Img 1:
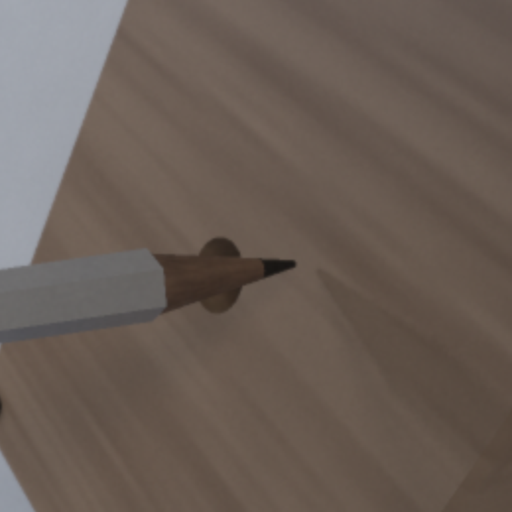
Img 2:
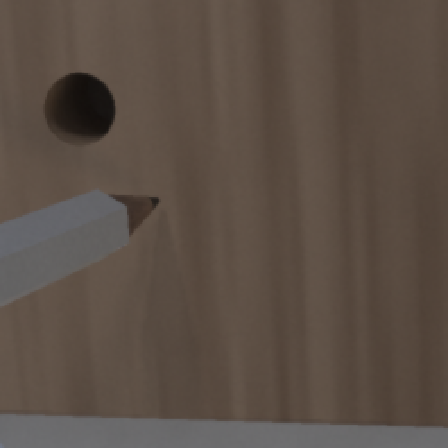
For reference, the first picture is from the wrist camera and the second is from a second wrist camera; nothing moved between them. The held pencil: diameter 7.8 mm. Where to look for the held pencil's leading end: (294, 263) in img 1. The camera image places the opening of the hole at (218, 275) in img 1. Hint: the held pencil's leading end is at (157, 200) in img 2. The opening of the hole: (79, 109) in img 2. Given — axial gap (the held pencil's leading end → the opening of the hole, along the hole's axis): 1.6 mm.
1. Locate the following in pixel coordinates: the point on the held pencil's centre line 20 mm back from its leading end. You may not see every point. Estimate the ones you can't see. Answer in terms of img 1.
(106, 291)
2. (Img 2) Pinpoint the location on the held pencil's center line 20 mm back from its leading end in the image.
(80, 232)
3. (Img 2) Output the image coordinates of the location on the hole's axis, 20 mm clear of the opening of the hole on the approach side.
(31, 133)
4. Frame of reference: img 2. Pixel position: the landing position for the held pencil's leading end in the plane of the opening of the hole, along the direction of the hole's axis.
(159, 198)
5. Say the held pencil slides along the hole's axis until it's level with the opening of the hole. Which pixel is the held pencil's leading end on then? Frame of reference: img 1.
(307, 264)
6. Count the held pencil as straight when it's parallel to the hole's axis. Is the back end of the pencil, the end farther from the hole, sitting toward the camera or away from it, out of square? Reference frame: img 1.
Away from it
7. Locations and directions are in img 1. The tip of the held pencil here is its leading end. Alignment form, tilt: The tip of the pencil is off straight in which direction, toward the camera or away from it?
The tip is off straight by 8° toward the camera.
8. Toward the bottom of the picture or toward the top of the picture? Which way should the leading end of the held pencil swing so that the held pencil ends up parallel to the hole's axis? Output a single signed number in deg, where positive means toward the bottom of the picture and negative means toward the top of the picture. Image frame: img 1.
+9
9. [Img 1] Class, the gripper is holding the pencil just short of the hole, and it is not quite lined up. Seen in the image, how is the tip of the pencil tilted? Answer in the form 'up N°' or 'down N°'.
up 9°
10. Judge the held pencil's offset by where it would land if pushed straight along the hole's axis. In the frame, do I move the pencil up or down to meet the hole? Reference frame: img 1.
down
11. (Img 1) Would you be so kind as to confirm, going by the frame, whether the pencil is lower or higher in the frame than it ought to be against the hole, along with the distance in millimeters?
Higher, 1 mm
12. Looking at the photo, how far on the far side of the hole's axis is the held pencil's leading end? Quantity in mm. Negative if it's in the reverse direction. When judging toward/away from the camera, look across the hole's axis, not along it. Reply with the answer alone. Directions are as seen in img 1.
-14
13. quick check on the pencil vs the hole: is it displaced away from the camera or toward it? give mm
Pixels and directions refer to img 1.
toward the camera, 14 mm
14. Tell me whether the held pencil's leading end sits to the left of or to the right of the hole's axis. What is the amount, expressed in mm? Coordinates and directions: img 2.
10 mm right
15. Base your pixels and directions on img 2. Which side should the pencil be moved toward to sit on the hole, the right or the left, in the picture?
left
